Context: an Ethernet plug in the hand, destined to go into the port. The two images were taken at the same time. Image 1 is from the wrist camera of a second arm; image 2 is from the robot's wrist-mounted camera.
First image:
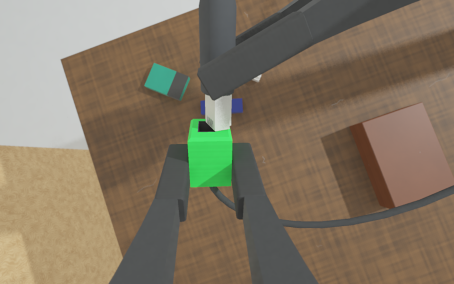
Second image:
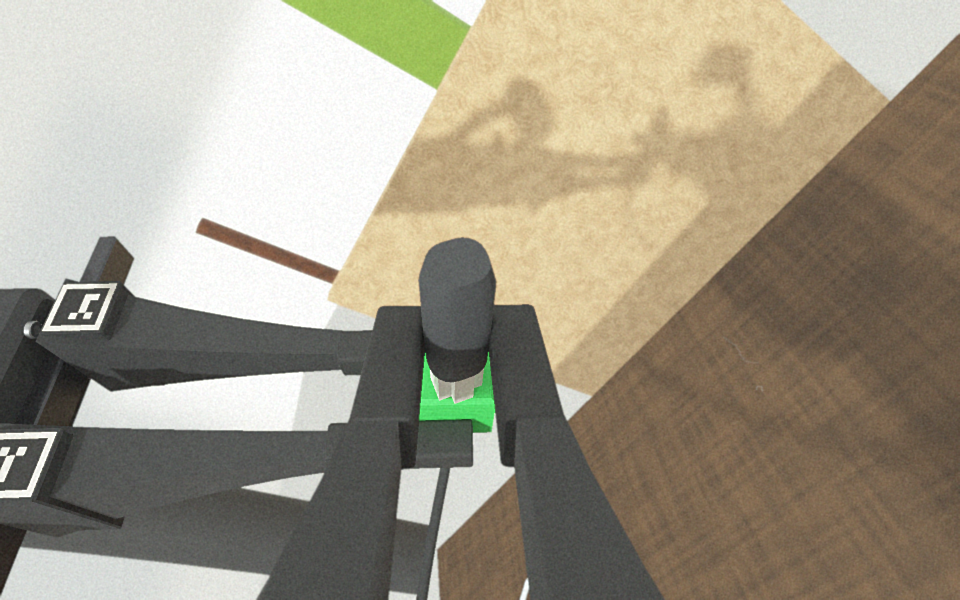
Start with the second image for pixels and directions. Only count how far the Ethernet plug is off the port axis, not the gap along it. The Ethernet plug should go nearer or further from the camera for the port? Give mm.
Further, 4.6 mm.

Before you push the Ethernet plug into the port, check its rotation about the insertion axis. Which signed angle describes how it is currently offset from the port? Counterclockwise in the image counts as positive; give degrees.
+20°

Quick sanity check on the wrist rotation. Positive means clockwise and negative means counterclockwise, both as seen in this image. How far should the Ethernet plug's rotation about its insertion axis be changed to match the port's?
20°
